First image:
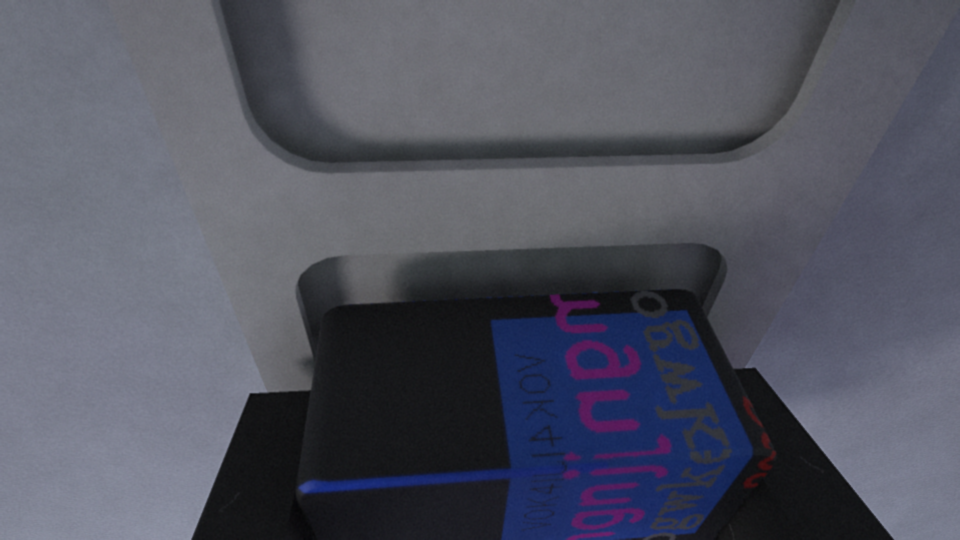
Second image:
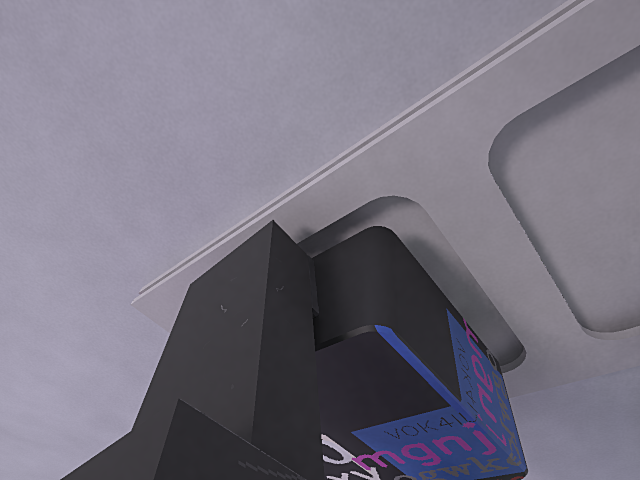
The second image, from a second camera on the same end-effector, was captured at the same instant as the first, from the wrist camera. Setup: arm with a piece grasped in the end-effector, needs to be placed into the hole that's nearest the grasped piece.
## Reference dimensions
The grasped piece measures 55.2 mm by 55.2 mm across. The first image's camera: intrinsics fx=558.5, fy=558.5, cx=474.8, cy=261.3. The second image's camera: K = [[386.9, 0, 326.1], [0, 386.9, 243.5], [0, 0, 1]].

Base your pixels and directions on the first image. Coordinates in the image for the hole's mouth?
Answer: [506, 382]

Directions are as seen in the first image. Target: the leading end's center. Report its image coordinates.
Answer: [503, 401]

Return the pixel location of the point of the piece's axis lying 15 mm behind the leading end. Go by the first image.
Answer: [515, 484]

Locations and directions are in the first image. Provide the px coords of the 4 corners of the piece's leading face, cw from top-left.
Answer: [322, 305], [697, 287], [622, 464], [365, 482]

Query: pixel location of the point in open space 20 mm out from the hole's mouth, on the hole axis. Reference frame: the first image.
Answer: [522, 495]

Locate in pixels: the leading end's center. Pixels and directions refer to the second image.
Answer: [351, 342]

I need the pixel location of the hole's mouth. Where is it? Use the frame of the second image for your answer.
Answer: [362, 333]

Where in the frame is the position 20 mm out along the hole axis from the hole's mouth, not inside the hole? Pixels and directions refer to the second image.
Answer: [358, 407]

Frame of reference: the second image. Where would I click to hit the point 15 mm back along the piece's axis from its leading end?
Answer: [347, 396]

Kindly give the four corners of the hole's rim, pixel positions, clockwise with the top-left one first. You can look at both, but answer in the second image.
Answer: [192, 304], [404, 181], [536, 363], [338, 419]

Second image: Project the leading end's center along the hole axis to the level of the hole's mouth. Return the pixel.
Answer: [352, 336]

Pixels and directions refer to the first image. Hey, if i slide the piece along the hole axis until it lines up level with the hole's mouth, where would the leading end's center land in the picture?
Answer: [502, 392]

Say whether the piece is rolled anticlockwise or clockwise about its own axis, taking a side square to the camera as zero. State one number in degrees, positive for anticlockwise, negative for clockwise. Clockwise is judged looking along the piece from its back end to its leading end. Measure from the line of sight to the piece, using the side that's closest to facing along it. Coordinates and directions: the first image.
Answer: -8

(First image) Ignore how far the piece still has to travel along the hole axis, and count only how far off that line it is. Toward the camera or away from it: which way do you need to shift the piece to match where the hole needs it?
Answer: Toward

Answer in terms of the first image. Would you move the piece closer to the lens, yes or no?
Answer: Yes

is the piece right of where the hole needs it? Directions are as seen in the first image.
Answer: no

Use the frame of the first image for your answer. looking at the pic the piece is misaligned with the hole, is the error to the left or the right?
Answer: to the left
